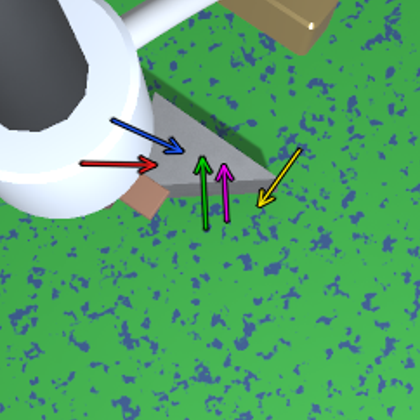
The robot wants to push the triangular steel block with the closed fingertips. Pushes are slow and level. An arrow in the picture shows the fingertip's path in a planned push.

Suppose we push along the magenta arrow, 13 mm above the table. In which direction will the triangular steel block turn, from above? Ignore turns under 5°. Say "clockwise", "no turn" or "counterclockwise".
counterclockwise
